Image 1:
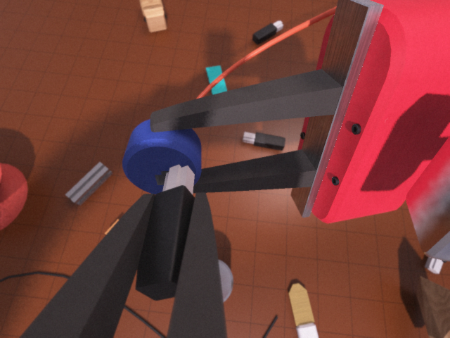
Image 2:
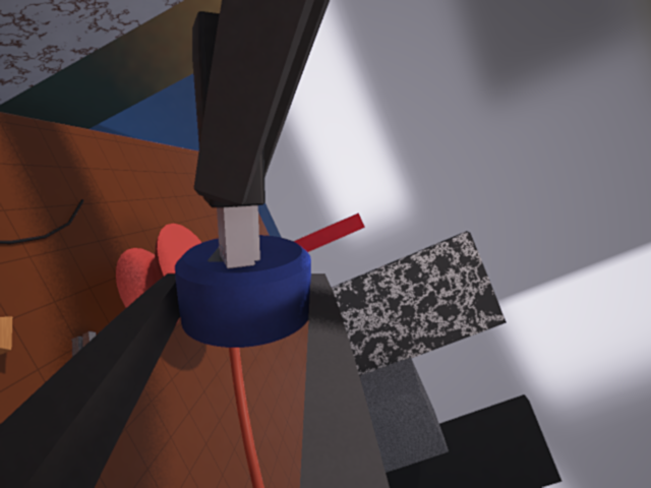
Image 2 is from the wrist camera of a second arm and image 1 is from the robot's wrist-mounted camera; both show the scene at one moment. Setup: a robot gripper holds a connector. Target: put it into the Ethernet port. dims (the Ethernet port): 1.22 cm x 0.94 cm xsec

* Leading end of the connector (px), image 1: (180, 173)
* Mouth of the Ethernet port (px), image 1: (168, 179)
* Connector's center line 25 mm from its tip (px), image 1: (173, 216)
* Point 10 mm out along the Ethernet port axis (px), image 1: (166, 195)
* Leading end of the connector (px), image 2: (236, 260)
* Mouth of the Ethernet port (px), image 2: (226, 253)
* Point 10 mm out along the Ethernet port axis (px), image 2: (223, 218)
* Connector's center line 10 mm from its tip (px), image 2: (234, 222)
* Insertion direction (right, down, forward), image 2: [-0.01, 0.95, 0.31]
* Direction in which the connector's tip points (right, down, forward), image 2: [-0.01, 0.97, 0.26]
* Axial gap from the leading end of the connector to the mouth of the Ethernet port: 0.5 mm
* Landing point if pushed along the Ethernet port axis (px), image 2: (236, 262)
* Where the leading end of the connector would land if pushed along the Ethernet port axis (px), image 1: (180, 172)

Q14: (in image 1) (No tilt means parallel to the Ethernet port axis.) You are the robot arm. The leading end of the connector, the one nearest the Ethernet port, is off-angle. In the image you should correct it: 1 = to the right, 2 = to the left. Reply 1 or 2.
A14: 2

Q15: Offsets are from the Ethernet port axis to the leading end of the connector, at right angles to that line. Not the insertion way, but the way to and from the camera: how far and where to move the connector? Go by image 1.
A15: 5.5 mm farther from the camera

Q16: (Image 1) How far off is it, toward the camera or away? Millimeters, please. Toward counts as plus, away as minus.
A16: +5.5 mm

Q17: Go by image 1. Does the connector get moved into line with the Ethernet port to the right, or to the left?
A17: left

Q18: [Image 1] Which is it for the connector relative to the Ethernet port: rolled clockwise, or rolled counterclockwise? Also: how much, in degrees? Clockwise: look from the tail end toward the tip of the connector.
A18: 23° counterclockwise

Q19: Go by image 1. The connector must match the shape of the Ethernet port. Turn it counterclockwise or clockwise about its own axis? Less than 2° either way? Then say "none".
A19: Clockwise
